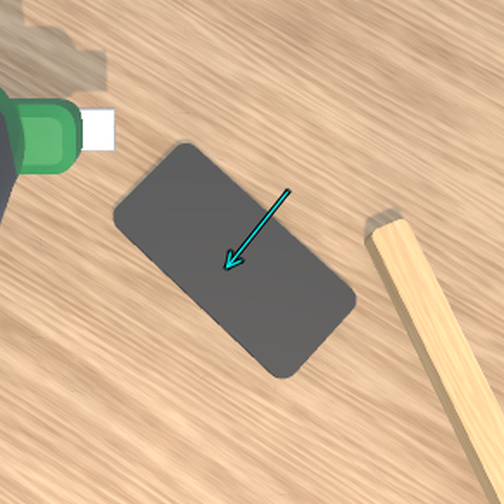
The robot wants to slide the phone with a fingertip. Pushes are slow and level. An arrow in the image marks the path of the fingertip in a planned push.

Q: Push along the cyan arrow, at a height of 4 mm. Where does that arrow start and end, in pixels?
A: From (287, 191) to (227, 267)

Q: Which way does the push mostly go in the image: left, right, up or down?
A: down

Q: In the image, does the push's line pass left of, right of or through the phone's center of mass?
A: Through it

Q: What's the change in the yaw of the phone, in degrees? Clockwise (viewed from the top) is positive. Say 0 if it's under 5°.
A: 0
